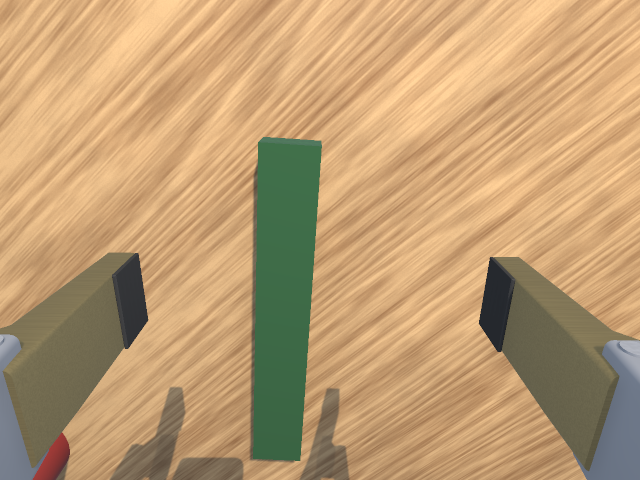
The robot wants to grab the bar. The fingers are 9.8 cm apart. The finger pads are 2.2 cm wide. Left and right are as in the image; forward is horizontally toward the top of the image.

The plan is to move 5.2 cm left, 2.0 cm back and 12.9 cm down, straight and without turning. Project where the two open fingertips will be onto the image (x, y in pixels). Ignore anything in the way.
[145, 218] and [311, 220]

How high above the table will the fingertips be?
3.0 cm

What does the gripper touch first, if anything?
Nothing
